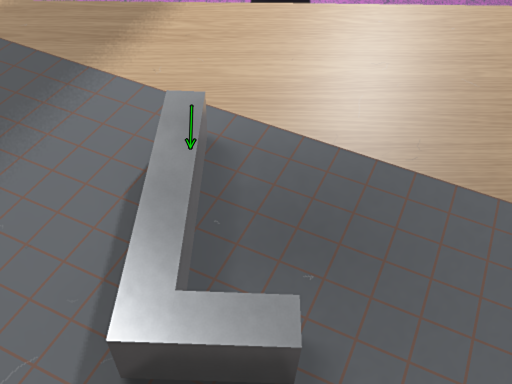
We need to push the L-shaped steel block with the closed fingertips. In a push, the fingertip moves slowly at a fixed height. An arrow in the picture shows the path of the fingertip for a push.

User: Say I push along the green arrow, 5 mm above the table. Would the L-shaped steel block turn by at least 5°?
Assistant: No
